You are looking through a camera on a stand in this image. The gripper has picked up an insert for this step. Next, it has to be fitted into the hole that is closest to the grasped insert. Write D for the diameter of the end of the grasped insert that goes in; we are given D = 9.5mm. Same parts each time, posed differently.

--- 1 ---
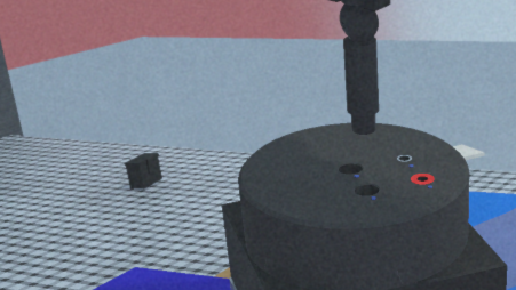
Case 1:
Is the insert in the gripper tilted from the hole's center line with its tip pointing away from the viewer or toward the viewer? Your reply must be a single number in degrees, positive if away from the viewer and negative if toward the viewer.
0.0
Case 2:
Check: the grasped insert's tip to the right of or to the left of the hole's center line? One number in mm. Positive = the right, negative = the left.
0.0
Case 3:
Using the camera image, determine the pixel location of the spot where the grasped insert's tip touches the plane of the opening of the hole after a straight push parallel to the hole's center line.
(366, 189)

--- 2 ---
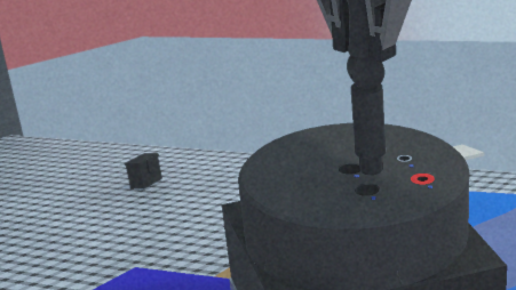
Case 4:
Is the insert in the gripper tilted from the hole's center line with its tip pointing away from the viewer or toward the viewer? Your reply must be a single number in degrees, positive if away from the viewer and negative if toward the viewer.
3.2
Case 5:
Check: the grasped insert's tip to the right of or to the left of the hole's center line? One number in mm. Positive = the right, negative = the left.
2.3
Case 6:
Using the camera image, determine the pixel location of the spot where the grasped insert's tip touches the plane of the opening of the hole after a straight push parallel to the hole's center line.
(372, 183)

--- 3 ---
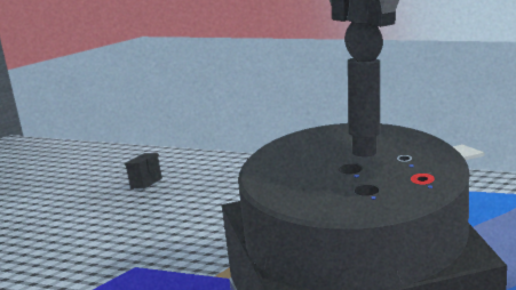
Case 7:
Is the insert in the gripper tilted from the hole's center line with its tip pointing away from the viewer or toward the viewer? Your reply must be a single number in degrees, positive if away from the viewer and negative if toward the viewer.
-9.9
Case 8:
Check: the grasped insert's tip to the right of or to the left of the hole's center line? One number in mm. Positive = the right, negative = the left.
-0.2
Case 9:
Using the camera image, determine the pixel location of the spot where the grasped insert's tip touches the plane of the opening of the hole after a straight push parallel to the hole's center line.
(366, 194)

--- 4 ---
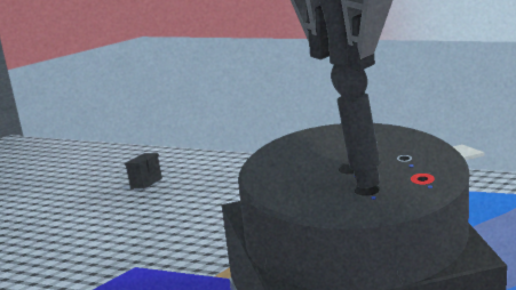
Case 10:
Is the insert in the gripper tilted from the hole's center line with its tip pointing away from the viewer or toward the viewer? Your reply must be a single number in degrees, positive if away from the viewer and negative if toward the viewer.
-6.5
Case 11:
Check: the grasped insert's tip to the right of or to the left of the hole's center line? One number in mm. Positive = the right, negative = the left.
0.8
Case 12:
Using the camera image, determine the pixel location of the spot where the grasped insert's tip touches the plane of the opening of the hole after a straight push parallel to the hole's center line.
(368, 188)

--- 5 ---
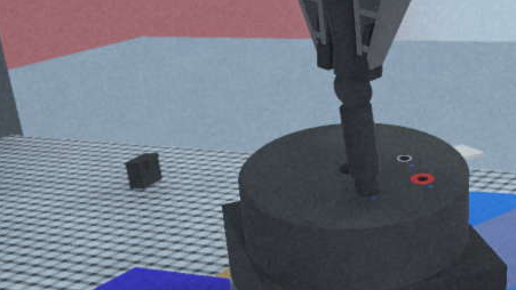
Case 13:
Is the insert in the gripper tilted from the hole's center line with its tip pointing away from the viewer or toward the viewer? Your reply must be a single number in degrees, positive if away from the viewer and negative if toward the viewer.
2.4
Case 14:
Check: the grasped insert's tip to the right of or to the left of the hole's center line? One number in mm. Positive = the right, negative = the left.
0.3
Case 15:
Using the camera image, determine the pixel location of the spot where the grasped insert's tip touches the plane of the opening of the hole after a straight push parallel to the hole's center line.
(367, 195)

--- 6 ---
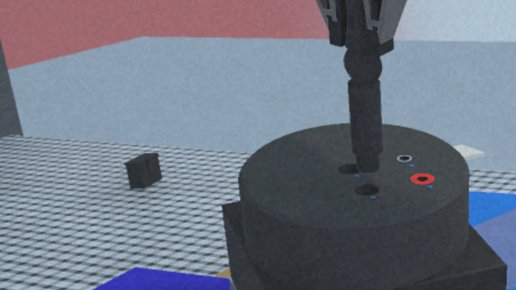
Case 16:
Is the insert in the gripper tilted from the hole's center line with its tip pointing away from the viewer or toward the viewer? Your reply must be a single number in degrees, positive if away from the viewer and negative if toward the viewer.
1.7
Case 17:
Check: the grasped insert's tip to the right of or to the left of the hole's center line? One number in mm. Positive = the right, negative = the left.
1.1
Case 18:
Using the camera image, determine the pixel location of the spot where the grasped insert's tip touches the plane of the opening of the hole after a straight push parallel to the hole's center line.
(369, 190)

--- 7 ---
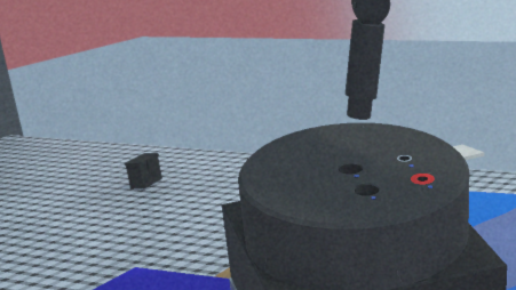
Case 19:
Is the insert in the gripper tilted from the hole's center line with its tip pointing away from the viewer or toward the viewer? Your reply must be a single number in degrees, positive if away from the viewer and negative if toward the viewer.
-8.9
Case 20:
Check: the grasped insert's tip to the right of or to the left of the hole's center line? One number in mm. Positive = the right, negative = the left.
-1.8
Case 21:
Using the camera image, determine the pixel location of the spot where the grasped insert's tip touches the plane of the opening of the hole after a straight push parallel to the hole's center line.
(361, 185)

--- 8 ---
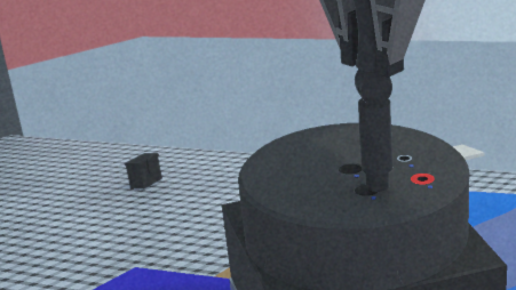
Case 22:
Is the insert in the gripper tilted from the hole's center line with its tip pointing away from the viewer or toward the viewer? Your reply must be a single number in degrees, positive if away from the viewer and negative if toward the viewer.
1.2
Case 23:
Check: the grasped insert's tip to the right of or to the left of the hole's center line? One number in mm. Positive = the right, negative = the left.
4.5
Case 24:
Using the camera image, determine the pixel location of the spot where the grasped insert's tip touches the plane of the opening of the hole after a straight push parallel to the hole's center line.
(378, 193)
